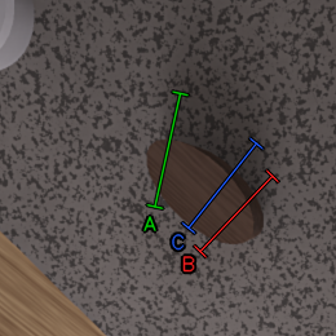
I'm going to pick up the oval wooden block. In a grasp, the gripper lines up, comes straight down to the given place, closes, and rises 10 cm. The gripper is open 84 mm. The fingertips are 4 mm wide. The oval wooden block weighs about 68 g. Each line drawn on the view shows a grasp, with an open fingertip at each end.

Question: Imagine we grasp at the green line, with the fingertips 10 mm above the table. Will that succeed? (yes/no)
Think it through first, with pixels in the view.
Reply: Open fingertips: [154, 206] and [180, 93]
Way in: clear.
The fingers overlap it by 25 mm from their tips.
They meet a corner or a slope.
That's too steep for friction to hold.
Answer: no
